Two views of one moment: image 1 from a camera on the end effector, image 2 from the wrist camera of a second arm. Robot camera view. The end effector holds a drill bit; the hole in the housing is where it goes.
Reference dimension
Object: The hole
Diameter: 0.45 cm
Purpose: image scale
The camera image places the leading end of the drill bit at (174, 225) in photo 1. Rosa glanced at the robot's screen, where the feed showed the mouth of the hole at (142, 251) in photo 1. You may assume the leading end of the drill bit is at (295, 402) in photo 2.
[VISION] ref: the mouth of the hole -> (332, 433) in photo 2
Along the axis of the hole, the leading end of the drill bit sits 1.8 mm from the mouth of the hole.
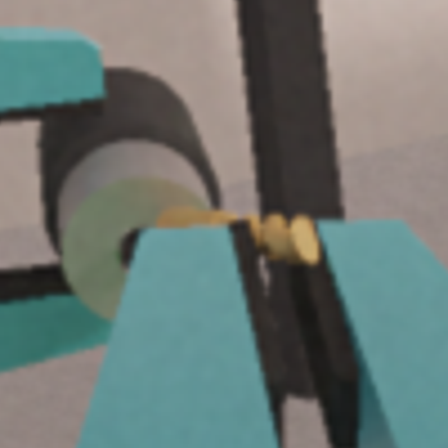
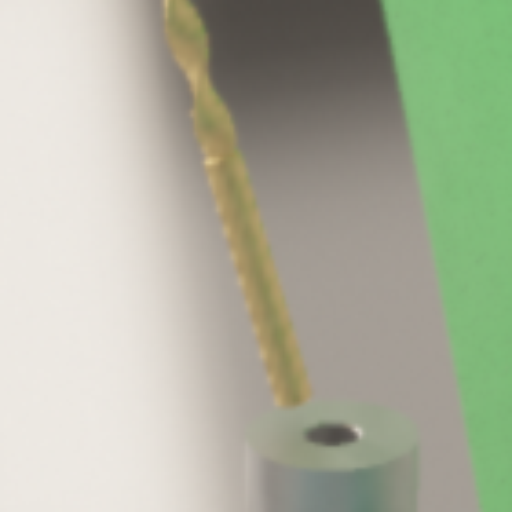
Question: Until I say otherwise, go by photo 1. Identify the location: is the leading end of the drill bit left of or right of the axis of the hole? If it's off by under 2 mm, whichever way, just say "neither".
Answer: Right
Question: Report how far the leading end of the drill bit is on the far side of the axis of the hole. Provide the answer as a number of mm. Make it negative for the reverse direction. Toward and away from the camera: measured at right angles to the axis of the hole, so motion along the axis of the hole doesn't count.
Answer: -2.3
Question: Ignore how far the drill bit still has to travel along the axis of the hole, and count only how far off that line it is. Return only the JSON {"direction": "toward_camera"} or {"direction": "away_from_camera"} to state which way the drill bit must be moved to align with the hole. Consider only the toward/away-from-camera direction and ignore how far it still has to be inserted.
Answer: {"direction": "away_from_camera"}
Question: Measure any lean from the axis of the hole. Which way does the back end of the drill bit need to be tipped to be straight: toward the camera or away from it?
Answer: The back end needs to be tipped away from the camera.
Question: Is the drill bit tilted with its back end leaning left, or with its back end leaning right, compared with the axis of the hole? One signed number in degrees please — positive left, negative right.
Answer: -9
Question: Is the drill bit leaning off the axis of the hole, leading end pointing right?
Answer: No
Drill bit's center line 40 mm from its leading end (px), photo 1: (273, 237)
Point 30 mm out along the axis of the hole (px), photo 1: (170, 366)
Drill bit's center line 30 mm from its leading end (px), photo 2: (194, 64)
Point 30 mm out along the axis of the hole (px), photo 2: (330, 81)
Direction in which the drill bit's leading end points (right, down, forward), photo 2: [0.29, 0.96, 0.05]
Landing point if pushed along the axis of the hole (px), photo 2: (295, 421)
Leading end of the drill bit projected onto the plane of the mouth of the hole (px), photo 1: (172, 220)
